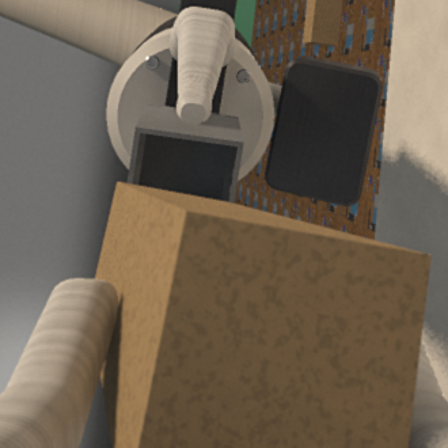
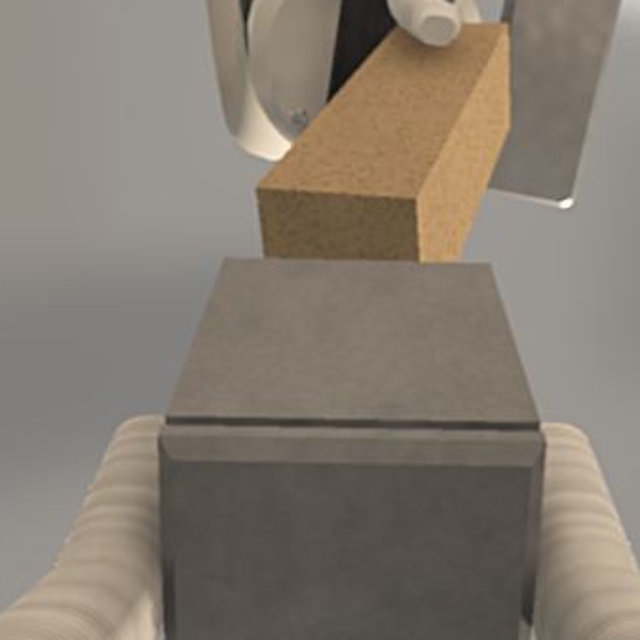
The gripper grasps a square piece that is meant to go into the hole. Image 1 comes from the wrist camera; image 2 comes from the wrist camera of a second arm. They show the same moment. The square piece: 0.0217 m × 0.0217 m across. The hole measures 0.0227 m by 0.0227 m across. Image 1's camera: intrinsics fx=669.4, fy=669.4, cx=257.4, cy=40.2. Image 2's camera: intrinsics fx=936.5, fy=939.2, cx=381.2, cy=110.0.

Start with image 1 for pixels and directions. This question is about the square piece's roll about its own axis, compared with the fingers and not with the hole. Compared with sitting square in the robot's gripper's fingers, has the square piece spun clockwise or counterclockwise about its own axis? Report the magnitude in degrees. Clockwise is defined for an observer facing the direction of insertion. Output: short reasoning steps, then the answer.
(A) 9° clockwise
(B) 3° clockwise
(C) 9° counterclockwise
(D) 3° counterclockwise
Across its tip, its midline runs from (149, 313) to (174, 192)
Square in the fingers, that would run from (159, 314) to (165, 191)
So it's rolled about 9° clockwise
Answer: A
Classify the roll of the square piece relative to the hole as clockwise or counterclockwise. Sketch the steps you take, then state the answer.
Across its tip, its midline runs from (149, 313) to (174, 192)
Matched to the hole, that would run from (153, 314) to (170, 191)
So it's rolled about 4° clockwise
Answer: clockwise
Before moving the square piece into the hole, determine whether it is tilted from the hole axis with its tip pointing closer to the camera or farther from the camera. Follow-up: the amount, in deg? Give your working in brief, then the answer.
Tip at (162, 251)
50 mm back along its center line: (223, 309)
If it were straight, that would be at (131, 436)
The difference has a component of 121.6 px closer to the camera
At about 8.63 px/mm, that's 121.6 / 8.63 = 14.1 mm
Its tail end leans asin(14.1 / 50) = 16° that way, so its tip points farther from the camera
Answer: 16° farther
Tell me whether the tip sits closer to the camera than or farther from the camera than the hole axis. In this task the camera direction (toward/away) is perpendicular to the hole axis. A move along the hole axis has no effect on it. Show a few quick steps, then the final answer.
Image 1: tip at (162, 251), hole at (181, 187)
Image 2: tip at (340, 266), hole at (354, 380)
Let g be the gap along the axis, d the offset away from image 1's camera, and s the offset to the right in image 1
s ≈ -2.0 mm
In image 1 it looks 11.8 mm out along the axis: 0.3 g + 0.95 d + 0.02 s = 11.8
In image 2 it looks 14.3 mm out along the axis: 0.5 g + 0.01 d + 0.87 s = 14.3
Solving: g = 32.0 mm, d = 2.3 mm
Answer: farther
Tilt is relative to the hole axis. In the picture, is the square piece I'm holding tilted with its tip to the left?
Yes
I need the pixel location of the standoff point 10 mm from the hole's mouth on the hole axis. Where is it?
(180, 201)
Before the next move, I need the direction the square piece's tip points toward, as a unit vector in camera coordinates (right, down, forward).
[-0.27, 0.17, 0.95]
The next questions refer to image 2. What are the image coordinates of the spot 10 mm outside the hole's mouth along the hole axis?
(355, 332)
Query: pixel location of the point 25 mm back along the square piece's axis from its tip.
(391, 182)
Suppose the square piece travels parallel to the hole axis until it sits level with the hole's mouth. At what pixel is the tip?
(331, 398)
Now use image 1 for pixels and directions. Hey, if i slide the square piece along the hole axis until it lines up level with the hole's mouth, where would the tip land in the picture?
(171, 195)
